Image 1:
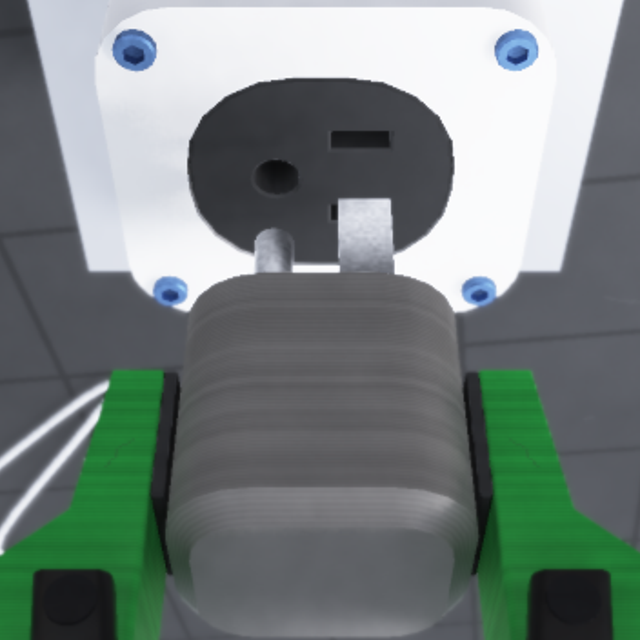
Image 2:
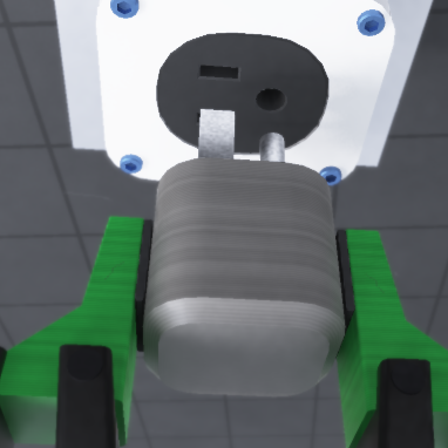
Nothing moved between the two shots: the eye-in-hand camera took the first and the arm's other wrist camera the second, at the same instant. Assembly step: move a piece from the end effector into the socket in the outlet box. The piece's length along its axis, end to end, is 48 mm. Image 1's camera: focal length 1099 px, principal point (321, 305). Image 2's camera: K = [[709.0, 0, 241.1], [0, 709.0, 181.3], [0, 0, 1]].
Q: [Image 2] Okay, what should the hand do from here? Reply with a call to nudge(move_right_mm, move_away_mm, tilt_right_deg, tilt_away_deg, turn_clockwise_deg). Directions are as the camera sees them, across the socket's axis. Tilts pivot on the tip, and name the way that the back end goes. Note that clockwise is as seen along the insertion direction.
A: nudge(0.1, 0.0, 0, 0, 0)
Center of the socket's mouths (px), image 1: (320, 179)
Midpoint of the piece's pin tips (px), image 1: (321, 239)
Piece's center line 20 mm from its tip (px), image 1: (321, 362)
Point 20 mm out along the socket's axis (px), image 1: (320, 290)
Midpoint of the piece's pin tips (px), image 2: (241, 137)
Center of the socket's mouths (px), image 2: (242, 99)
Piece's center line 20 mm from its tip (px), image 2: (241, 217)
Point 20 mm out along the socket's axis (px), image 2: (242, 170)
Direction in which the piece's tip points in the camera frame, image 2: [0.00, -0.74, 0.67]
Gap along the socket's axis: 11.3 mm
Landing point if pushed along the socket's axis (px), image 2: (241, 99)
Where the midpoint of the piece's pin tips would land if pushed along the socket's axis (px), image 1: (321, 179)
